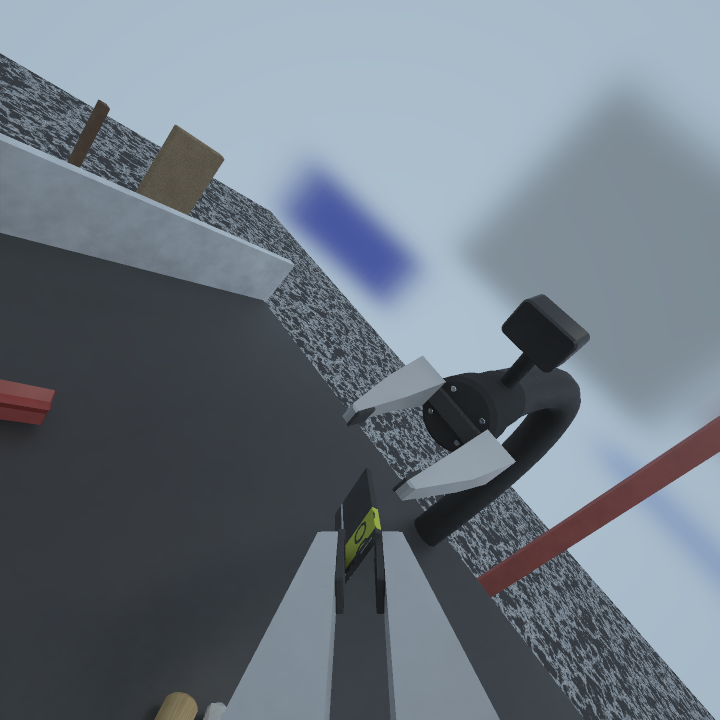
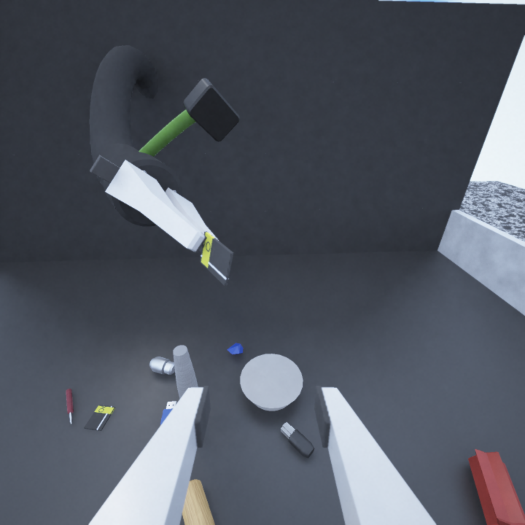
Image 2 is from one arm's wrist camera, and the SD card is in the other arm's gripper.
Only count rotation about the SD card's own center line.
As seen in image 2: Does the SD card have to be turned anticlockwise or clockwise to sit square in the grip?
Clockwise
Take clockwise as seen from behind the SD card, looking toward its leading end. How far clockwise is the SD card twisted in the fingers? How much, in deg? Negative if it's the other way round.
30
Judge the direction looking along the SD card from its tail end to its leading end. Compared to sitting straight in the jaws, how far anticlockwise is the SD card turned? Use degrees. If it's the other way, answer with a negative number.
-30
